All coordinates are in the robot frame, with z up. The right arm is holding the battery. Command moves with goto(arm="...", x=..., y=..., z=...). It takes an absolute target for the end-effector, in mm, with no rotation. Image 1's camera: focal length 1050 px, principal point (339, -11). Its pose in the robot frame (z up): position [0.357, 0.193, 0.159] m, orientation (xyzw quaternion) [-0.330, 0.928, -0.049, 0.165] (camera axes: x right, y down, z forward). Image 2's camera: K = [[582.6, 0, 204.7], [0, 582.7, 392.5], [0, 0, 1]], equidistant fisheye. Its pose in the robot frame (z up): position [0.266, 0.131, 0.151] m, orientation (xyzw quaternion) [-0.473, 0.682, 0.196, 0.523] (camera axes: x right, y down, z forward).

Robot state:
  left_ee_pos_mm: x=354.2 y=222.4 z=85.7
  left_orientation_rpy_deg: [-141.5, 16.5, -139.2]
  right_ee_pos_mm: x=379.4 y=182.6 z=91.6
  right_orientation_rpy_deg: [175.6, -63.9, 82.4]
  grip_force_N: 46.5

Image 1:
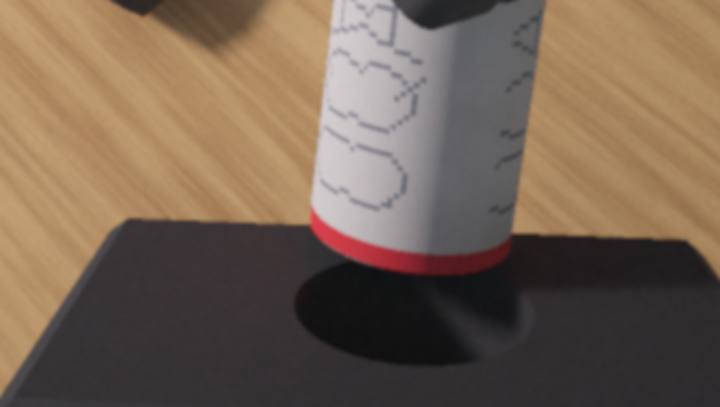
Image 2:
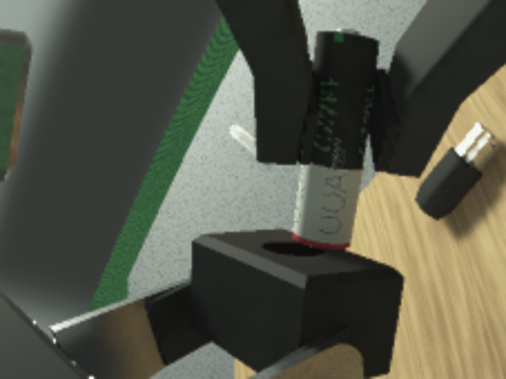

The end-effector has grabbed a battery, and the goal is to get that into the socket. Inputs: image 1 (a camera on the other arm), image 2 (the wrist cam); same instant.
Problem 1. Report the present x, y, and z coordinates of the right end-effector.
x=379.4 y=182.6 z=91.6
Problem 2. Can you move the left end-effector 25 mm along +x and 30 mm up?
goto(arm="left", x=379.2, y=222.4, z=115.7)
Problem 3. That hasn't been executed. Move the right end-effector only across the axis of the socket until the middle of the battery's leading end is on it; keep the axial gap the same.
goto(arm="right", x=375.9, y=183.7, z=99.3)
